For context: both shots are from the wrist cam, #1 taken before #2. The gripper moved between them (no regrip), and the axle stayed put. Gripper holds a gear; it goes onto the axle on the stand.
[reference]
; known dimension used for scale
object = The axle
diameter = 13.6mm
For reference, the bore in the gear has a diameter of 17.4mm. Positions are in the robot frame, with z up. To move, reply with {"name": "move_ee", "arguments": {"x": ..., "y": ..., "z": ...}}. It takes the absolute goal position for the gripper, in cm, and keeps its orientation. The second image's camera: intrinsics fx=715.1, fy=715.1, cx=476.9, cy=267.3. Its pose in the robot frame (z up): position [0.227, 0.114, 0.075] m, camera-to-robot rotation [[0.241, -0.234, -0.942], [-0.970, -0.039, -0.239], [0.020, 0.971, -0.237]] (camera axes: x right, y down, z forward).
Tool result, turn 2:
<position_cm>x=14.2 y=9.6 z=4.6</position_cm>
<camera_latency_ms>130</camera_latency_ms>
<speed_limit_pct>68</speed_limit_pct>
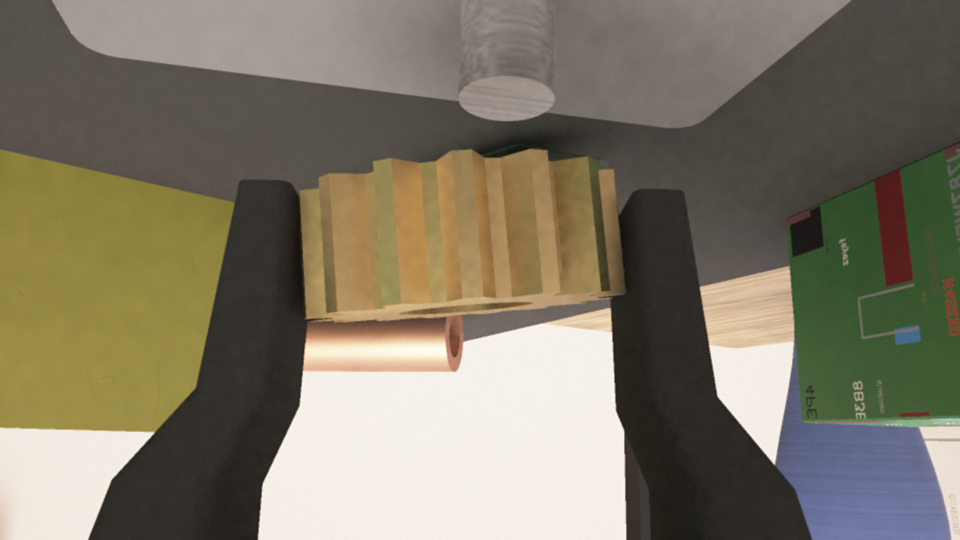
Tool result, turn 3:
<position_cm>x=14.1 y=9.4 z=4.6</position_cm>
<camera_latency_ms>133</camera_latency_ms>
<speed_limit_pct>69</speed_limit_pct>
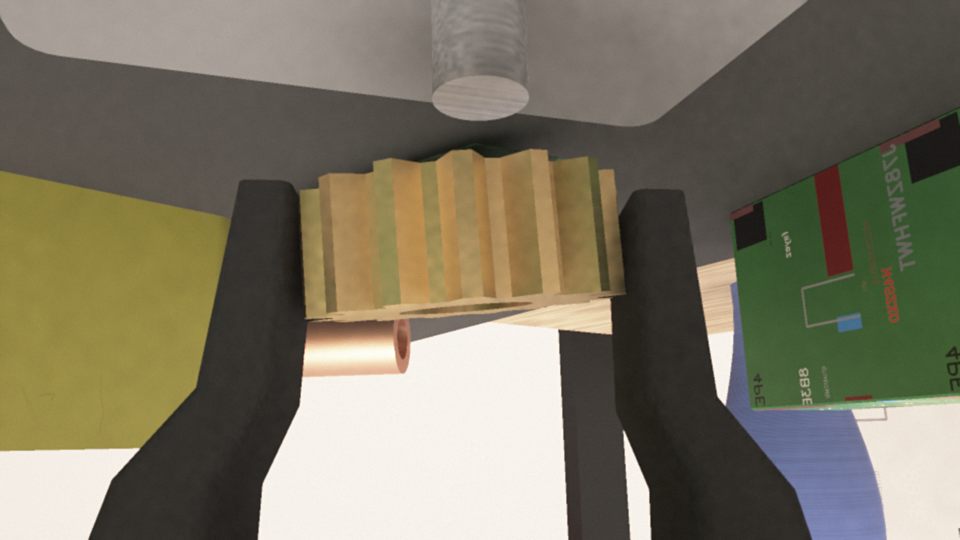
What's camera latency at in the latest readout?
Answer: 133 ms

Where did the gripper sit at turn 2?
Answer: x=14.2 y=9.6 z=4.6

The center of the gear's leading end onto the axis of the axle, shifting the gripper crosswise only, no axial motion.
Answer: {"name": "move_ee", "arguments": {"x": 14.0, "y": 9.0, "z": 4.6}}
